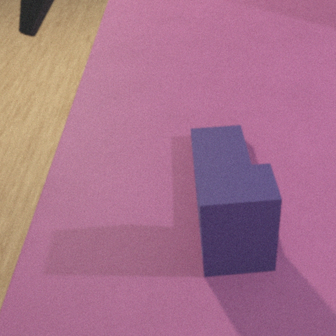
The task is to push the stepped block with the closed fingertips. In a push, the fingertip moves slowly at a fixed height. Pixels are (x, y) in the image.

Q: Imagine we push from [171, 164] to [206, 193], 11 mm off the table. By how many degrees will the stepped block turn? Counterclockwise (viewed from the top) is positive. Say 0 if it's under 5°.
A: -12
